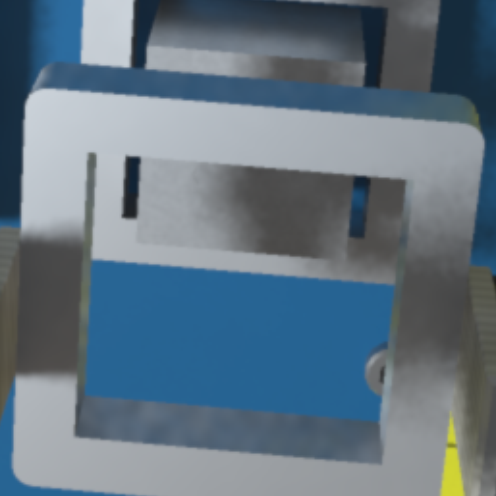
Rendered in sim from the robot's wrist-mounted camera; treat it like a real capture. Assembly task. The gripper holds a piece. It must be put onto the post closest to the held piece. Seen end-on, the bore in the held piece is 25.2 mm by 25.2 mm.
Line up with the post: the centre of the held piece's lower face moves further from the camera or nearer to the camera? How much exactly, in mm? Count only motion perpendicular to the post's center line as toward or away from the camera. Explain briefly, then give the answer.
Leading end at [242, 275], post at [248, 155]
Gap along the axis ≈ 21.5 mm
Pushed straight on, it lands at [251, 170]
Its miss has a component of 15.1 px further from the camera
Scale that way ≈ 9.65 px/mm
Offset = 15.1 / 9.65 = 1.6 mm
Answer: 1.6 mm nearer
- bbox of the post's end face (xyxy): [135, 45, 365, 260]
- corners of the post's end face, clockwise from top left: [147, 45], [365, 63], [345, 260], [135, 243]
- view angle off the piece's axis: 27°
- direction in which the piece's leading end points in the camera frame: [0.05, -0.29, 0.96]
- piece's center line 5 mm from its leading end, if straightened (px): [239, 304]
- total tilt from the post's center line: 0°
